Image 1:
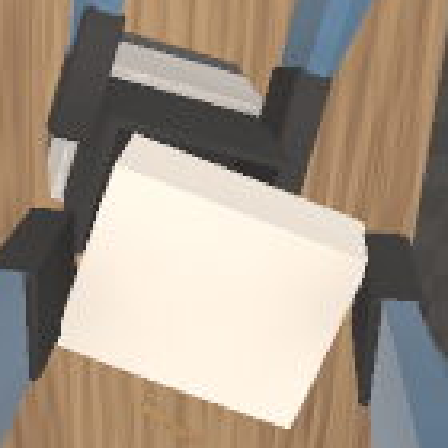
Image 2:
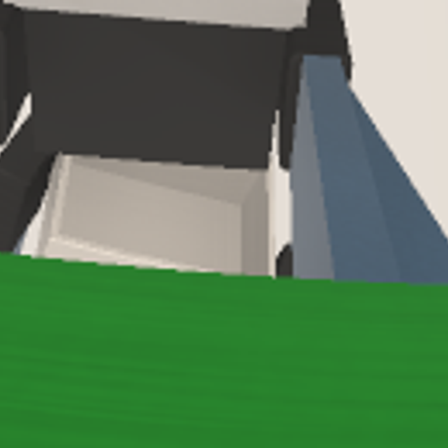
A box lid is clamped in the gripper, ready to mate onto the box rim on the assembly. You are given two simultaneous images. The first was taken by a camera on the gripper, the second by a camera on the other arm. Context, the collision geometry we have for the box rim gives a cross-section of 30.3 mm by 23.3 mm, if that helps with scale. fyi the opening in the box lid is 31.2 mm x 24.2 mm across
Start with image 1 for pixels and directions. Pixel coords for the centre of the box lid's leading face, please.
(216, 260)

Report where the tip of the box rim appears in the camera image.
(181, 207)

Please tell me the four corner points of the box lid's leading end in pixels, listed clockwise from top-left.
(135, 132), (363, 221), (290, 376), (77, 296)

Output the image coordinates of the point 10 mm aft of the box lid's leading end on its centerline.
(209, 290)

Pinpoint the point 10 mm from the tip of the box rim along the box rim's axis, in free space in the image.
(191, 234)

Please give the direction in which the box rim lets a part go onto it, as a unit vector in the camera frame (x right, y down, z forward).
[-0.27, -0.43, 0.86]

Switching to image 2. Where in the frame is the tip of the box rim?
(159, 100)

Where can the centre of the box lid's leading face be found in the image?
(170, 195)

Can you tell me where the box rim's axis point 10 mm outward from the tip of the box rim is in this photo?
(158, 151)

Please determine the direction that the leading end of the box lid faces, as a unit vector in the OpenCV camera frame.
[0.36, -0.73, -0.58]

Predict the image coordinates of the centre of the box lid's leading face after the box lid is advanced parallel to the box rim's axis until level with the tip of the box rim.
(173, 104)

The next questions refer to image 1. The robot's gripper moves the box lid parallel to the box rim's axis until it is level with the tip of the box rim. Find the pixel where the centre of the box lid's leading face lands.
(193, 207)

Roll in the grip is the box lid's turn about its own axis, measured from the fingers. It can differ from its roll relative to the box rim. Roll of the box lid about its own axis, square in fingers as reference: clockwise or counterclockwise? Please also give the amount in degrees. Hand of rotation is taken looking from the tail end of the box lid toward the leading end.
Clockwise, 18°

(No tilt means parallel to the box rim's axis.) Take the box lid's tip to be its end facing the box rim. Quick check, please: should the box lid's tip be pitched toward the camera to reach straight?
Yes

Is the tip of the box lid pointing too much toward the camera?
No

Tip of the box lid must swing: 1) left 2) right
1

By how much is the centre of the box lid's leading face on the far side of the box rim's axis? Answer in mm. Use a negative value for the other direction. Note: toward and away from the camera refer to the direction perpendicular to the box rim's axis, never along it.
+1

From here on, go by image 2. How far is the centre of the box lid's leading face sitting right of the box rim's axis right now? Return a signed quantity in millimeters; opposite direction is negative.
+2

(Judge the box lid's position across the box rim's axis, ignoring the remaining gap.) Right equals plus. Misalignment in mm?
2 mm
